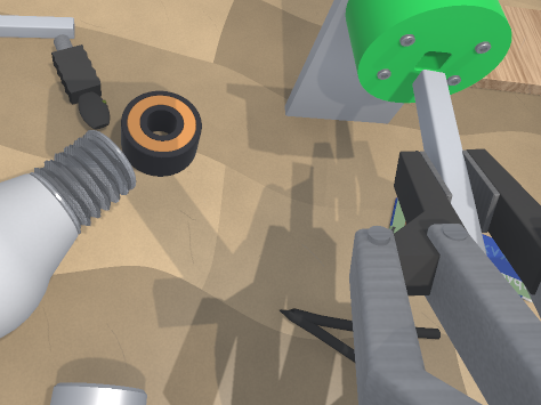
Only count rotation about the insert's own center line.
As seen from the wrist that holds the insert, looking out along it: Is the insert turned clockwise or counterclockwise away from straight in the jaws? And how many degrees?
Clockwise, 12°

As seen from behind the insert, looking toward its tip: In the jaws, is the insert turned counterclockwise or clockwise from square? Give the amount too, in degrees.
Clockwise, 12°
